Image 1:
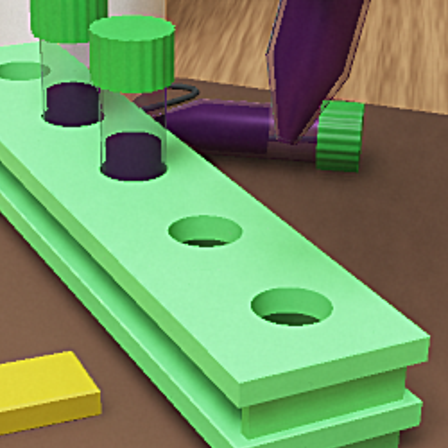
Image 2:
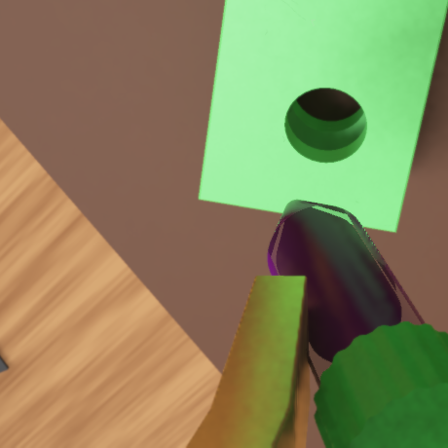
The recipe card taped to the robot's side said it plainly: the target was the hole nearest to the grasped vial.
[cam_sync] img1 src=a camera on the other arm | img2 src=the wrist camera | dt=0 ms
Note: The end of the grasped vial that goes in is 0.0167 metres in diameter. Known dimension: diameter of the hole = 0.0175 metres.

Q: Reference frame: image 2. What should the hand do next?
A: Swing the grasped vial's tail end 18° left and 4° farther from the camera, pivoting on its tip. Shift the grasped vial 3.5 mm right. Then push it straight in.
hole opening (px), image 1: (291, 306)
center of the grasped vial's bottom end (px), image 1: (286, 142)
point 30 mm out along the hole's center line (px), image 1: (299, 173)
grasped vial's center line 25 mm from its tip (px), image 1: (321, 13)
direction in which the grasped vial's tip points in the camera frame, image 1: [-0.25, 0.91, 0.34]
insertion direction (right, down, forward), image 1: [-0.02, 0.84, 0.54]
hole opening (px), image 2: (325, 125)
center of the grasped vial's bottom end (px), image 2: (295, 210)
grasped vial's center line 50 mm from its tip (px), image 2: (386, 382)
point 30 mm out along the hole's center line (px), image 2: (317, 193)
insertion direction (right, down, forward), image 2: [0.00, -0.39, 0.92]
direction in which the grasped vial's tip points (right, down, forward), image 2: [-0.31, -0.35, 0.88]
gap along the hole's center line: 37.1 mm
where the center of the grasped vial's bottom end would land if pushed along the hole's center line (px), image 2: (309, 123)
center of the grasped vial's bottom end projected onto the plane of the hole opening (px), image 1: (277, 309)
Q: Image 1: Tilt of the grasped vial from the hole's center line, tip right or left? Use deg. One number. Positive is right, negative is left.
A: -13
